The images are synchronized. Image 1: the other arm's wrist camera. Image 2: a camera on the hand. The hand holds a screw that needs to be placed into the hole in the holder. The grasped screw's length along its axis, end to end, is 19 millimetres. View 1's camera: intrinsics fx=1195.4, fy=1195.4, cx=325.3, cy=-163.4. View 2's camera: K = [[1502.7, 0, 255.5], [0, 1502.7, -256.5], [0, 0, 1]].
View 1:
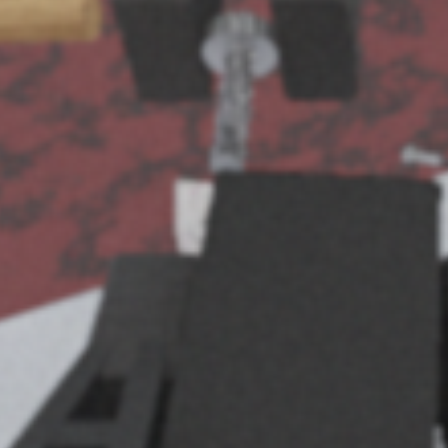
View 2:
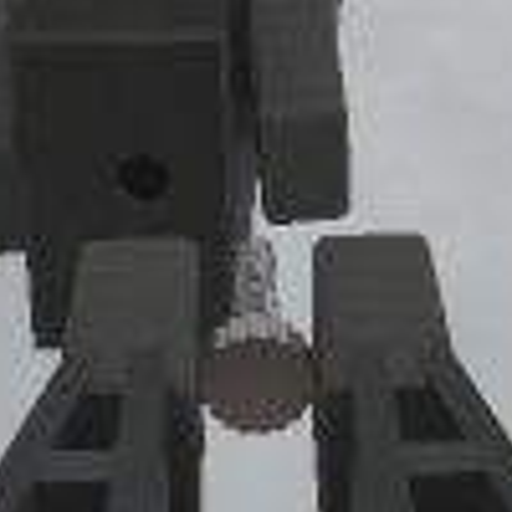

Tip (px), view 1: (227, 168)
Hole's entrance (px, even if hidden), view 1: (319, 255)
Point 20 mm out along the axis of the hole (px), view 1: (336, 102)
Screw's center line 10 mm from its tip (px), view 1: (235, 96)
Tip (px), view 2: (254, 252)
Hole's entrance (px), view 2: (144, 181)
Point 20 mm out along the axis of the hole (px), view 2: (117, 302)
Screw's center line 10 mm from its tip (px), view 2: (256, 317)
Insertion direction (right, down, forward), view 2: [0.05, -0.26, 0.96]
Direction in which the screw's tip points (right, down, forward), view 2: [-0.01, -0.24, 0.97]
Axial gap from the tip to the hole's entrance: 1.08 cm
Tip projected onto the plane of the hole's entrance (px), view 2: (260, 190)
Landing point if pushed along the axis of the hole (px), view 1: (211, 254)
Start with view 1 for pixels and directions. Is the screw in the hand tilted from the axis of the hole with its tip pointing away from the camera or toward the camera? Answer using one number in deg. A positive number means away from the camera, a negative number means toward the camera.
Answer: 0
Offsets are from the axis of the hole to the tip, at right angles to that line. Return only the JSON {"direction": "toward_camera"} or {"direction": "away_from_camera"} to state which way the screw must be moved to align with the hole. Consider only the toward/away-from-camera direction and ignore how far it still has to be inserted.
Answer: {"direction": "toward_camera"}
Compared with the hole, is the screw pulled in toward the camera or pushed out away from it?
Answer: Pushed out
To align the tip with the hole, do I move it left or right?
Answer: Right
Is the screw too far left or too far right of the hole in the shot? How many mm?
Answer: Left, 11.5 mm
